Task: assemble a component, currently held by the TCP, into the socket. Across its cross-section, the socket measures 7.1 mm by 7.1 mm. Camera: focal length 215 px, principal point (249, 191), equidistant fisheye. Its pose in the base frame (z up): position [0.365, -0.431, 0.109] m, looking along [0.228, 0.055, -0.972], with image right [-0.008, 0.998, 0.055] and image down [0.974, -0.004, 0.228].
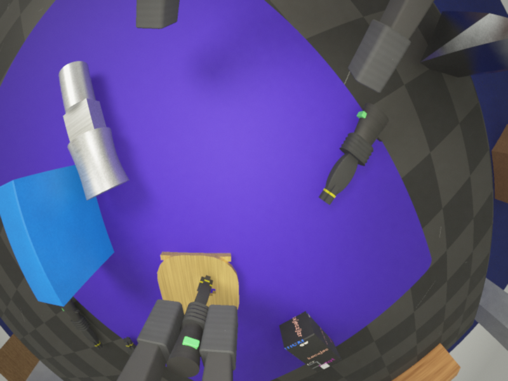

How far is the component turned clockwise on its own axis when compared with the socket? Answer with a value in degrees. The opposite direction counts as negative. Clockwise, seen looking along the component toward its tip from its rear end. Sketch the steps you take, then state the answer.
Across its tip, its midline runs from (201, 277) to (212, 282)
Matched to the socket, that would run from (200, 279) to (212, 280)
So it's rolled about 22° clockwise
So: 22
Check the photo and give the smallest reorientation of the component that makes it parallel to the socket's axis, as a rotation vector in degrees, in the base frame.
[-3, 0, 0]
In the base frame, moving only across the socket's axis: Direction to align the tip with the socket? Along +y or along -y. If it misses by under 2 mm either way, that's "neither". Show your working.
Move right ≈ 2.1 mm, along [0.22, 0.98, 0.00]
Move farther from the camera ≈ 8.1 mm, along [0.98, -0.22, 0.00]
y: 2.1 × 0.98 + 8.1 × -0.22 = 0.3 mm
So: neither
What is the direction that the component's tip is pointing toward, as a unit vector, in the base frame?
[0.00, 0.05, -1.00]
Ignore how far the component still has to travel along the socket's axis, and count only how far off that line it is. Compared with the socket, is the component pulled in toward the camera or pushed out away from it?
Pulled in
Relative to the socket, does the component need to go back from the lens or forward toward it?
Back from the lens, 8.1 mm.
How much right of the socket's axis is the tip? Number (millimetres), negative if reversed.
-2.1
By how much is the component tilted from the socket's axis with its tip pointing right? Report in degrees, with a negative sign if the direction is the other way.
3
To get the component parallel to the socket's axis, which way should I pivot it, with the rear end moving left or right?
right
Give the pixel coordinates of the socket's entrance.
(208, 291)
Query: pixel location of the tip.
(206, 280)
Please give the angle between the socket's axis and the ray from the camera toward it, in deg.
40°
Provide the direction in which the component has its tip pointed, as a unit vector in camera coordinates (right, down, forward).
[0.00, -0.23, 0.97]
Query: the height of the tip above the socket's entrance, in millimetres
1.1 mm
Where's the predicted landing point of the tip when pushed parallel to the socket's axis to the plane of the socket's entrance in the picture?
(207, 278)
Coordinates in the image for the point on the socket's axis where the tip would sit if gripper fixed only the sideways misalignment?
(208, 292)
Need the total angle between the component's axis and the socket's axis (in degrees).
3°
